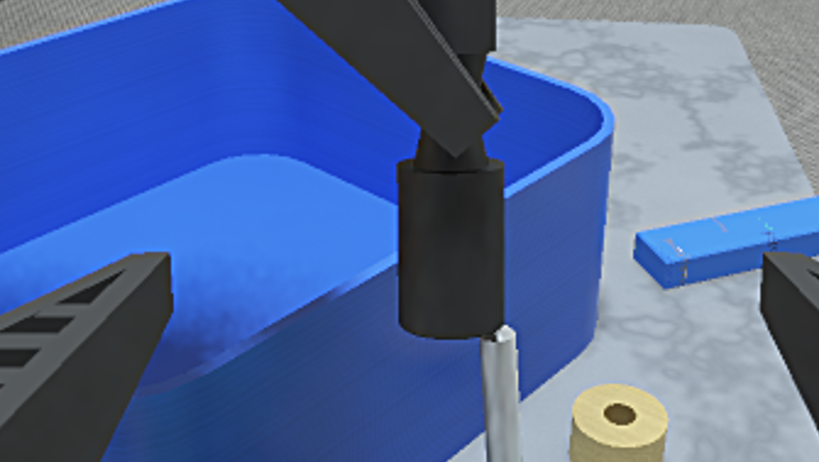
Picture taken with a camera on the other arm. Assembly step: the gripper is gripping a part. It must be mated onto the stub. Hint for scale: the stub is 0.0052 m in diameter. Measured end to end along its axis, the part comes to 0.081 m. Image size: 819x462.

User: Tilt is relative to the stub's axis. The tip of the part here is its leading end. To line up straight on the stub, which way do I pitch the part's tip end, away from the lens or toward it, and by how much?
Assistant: Away from the lens, 4°

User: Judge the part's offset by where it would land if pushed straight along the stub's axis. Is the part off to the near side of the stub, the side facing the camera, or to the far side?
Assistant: near

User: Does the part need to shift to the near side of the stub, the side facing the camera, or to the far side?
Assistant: far

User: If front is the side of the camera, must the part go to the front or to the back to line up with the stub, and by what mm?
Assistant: To the back, 4.3 mm.

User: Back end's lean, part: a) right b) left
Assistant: a

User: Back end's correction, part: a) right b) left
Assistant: b

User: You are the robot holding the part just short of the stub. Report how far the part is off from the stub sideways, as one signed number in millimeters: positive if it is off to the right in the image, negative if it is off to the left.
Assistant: -6.1 mm
